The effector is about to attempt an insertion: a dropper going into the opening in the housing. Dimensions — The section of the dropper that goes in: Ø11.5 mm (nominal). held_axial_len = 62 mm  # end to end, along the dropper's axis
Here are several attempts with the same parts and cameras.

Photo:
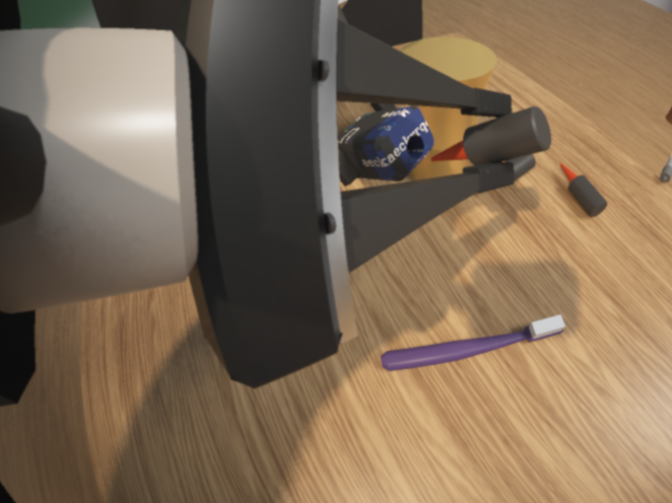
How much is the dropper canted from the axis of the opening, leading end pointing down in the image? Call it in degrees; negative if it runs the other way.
13

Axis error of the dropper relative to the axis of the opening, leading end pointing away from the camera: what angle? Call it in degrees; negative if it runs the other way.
-5
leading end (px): [432, 159]

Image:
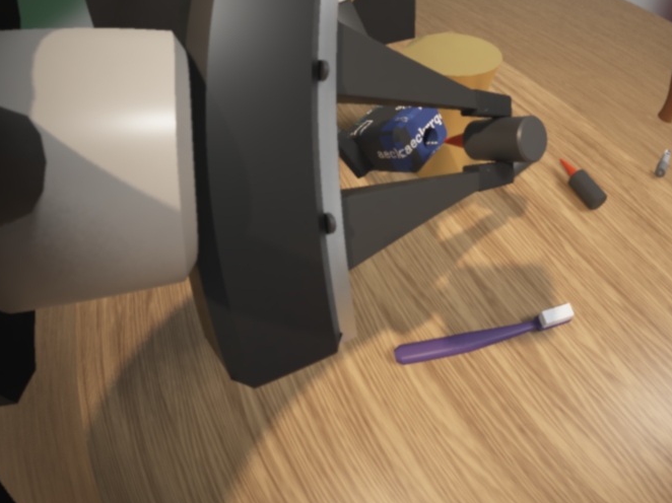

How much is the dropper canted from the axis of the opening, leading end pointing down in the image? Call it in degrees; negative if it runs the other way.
0

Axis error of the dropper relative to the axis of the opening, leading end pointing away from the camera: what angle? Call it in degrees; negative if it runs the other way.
15
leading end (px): [445, 141]
